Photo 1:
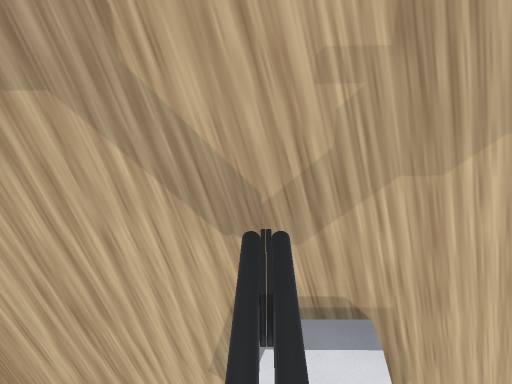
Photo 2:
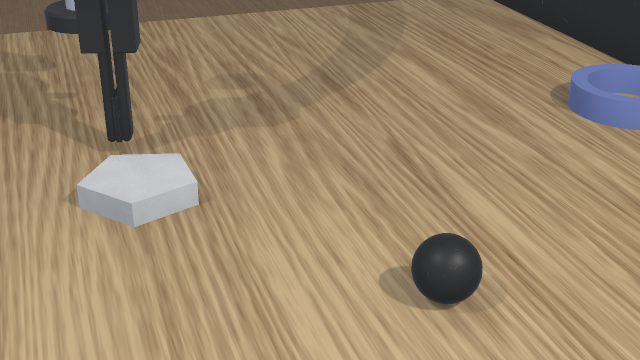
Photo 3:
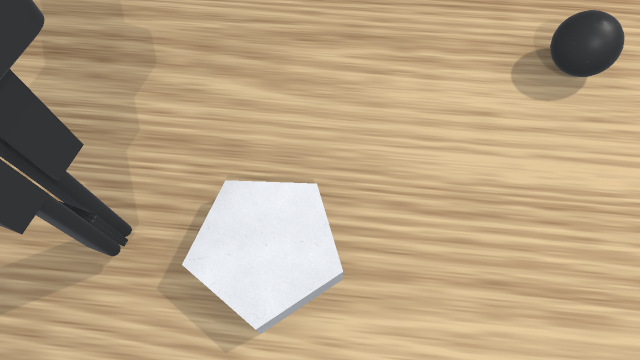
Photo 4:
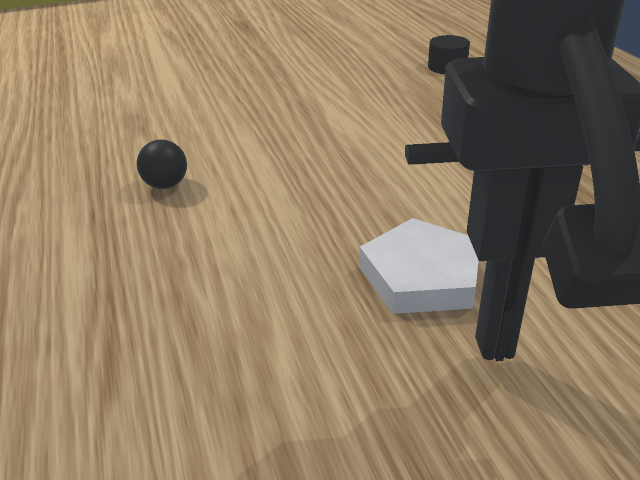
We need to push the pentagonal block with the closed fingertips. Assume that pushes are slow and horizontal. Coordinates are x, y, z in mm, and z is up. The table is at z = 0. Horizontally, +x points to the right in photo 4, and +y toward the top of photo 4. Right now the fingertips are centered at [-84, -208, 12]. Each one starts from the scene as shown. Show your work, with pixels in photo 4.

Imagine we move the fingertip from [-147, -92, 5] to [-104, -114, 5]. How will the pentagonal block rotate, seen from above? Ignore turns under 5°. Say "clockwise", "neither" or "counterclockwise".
Center of mass: [423, 265]
Path: [368, 238] to [433, 256]
Looking along the push, its line passes 18 mm left of the center of mass.
Pushing on the left turns it clockwise.
Answer: clockwise

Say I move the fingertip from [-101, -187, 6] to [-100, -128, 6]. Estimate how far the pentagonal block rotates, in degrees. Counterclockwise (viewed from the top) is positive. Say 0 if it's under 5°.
Center of mass: [423, 265]
Path: [457, 329] to [442, 267]
Looking along the push, its line passes 13 mm right of the center of mass.
Pushing on the right turns it counterclockwise.
Answer: 18

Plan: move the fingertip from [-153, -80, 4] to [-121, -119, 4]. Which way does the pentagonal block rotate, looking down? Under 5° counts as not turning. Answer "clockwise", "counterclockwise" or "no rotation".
Center of mass: [423, 265]
Path: [359, 229] to [410, 262]
Looking along the push, its line passes 1 mm left of the center of mass.
That leaves almost no lever to turn it.
Answer: no rotation

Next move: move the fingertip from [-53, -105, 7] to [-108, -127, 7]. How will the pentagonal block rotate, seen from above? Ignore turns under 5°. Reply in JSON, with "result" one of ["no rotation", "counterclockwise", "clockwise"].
Center of mass: [423, 265]
Path: [506, 243] to [430, 265]
The line of the push goes through the center of mass.
That leaves almost no lever to turn it.
Answer: {"result": "no rotation"}

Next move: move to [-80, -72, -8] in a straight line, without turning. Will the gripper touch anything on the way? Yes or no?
Path of the gripper's tip: [494, 347] to [457, 234]
Height above the table: 12 mm to -8 mm
After 36 mm, a finger hits the pentagonal block at [475, 286].
Answer: Yes

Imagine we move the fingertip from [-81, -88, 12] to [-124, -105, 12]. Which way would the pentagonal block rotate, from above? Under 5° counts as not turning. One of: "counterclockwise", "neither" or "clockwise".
Center of mass: [423, 265]
Path: [462, 225] to [403, 241]
Looking along the push, its line passes 26 mm right of the center of mass.
Pushing on the right turns it counterclockwise.
Answer: counterclockwise
